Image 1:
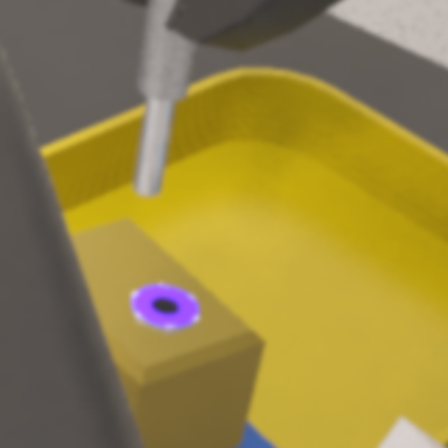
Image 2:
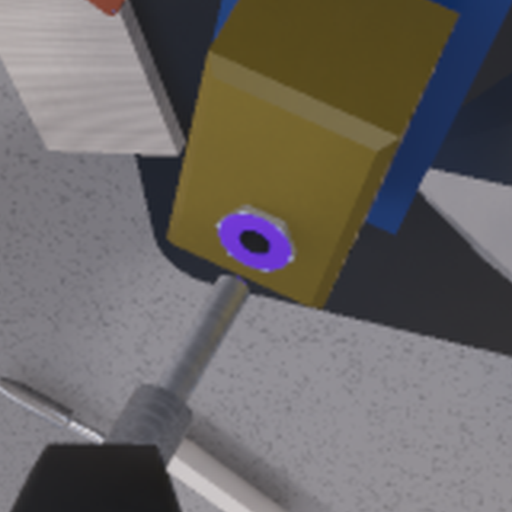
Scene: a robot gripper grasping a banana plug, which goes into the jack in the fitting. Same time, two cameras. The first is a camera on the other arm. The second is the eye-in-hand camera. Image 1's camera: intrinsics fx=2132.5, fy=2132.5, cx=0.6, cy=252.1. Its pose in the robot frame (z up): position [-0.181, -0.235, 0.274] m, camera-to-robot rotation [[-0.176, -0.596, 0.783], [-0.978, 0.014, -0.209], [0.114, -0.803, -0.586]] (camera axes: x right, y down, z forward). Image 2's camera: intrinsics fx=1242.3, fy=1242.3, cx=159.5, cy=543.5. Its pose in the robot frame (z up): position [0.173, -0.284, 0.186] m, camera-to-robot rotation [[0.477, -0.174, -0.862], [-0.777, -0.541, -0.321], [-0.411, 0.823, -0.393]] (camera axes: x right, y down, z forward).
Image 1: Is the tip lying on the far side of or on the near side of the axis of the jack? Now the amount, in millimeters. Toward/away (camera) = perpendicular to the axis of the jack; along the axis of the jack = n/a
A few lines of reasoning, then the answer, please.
Image 1: tip at [146, 190], jack at [165, 306]
Image 2: tip at [235, 284], jack at [254, 242]
Let g be the gap along the axis, d the offset away from image 1's camera, and s the offset to the right in image 1
s ≈ -5.8 mm
In image 1 it looks 15.8 mm out along the axis: 0.8 g + 0.59 d + 0.01 s = 15.8
In image 2 it looks 5.0 mm out along the axis: 0.8 g - 0.48 d + 0.37 s = 5.0
Solving: g = 13.8 mm, d = 8.1 mm
=> 8.1 mm to the far side
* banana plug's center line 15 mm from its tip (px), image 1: [160, 104]
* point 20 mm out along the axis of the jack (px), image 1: [188, 193]
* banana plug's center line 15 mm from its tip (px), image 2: [176, 385]
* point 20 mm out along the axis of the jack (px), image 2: [190, 365]
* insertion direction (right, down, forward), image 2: [0.41, -0.82, 0.39]
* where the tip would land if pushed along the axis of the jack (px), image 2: [281, 196]
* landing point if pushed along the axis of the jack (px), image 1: [132, 267]
